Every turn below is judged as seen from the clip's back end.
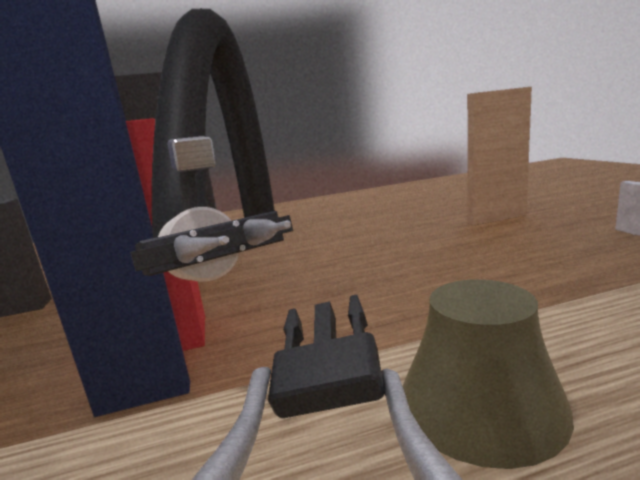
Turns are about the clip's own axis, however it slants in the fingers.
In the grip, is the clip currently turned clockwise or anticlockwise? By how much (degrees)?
17° anticlockwise
